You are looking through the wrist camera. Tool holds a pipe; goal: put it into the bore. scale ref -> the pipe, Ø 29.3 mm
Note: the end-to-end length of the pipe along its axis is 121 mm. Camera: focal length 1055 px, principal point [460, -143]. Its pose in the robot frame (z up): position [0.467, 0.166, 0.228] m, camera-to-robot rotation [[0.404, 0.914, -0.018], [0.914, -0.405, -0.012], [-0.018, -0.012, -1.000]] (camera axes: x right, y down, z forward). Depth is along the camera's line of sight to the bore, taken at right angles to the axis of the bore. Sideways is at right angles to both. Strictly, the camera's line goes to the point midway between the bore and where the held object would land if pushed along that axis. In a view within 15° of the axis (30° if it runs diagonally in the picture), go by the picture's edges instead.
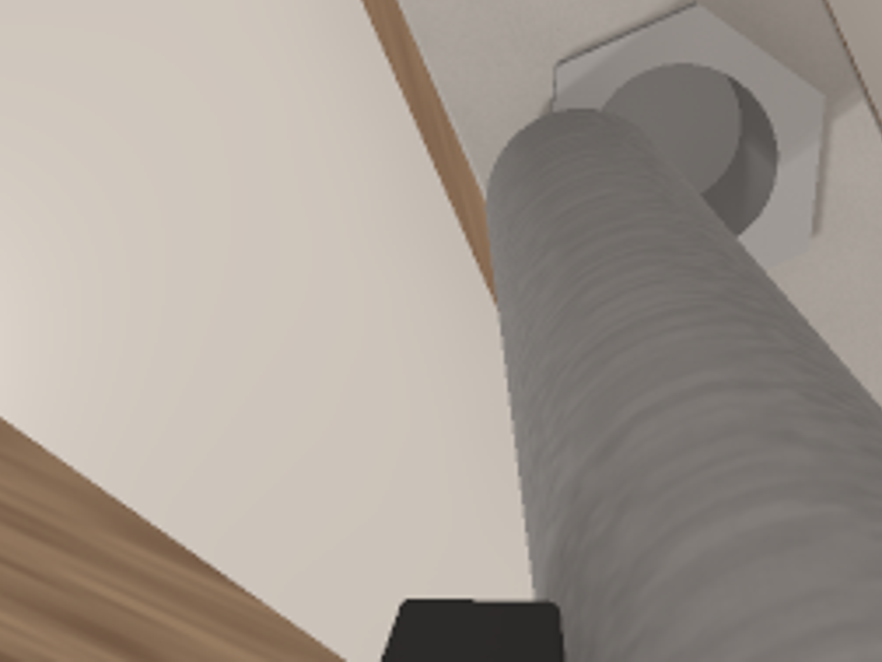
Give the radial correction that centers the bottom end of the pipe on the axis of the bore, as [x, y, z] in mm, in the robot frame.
[1.2, 17.3, 0.0]

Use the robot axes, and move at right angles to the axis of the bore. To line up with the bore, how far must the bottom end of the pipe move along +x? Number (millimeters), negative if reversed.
1.2

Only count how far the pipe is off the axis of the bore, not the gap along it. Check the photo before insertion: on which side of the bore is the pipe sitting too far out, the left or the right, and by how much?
The left, 17.2 mm

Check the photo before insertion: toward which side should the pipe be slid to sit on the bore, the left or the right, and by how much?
The right, 17.2 mm

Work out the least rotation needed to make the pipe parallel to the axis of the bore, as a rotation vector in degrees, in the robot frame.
[2, 1, 0]

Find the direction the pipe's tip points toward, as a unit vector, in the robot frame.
[0.01, -0.04, -1.00]

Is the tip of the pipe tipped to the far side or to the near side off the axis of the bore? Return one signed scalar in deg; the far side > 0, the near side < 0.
1
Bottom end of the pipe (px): [581, 205]
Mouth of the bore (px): [683, 158]
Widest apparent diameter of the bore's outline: 190 px
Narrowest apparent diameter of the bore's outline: 188 px
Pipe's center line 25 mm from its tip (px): [606, 261]
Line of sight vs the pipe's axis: 17°
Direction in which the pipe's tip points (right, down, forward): [-0.01, 0.04, 1.00]
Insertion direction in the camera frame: [0.02, 0.01, 1.00]
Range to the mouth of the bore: 17.5 cm
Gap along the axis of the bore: 4.7 mm
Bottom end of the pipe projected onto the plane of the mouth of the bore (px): [578, 195]
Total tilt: 2°
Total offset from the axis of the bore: 17.3 mm
